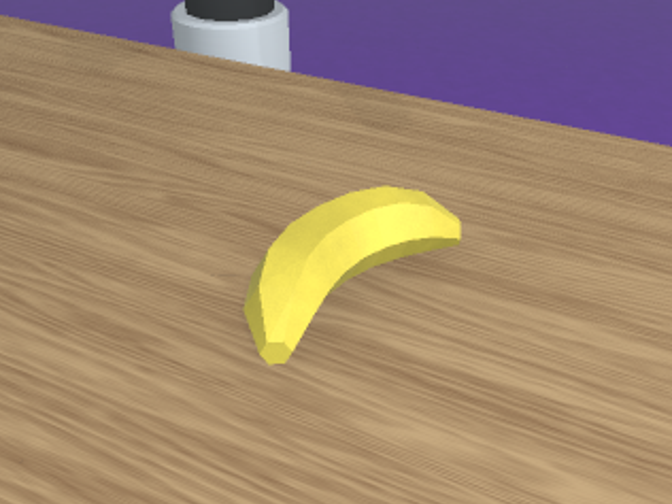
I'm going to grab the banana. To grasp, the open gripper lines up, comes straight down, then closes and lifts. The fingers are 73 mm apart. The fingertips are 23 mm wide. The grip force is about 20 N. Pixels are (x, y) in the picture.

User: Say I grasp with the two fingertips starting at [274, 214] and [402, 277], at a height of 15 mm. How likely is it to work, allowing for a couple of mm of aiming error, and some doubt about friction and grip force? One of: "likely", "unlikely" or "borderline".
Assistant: borderline
